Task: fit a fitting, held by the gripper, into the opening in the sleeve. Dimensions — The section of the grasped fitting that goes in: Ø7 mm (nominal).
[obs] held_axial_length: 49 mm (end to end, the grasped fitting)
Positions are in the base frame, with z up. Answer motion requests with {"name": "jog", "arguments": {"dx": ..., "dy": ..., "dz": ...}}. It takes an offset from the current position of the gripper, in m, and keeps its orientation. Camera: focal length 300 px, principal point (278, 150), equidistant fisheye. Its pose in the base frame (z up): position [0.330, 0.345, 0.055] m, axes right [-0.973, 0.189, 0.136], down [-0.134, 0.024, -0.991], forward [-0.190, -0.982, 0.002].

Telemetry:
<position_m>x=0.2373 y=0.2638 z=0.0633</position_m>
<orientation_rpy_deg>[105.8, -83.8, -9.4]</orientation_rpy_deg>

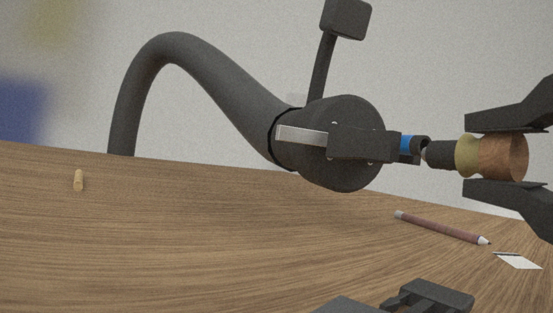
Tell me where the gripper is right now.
x=0.2373 y=0.2638 z=0.0633
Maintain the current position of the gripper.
{"name": "jog", "arguments": {"dx": 0.0000, "dy": 0.0000, "dz": 0.0000}}
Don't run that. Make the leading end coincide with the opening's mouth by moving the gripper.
{"name": "jog", "arguments": {"dx": -0.0087, "dy": -0.0118, "dz": 0.0049}}
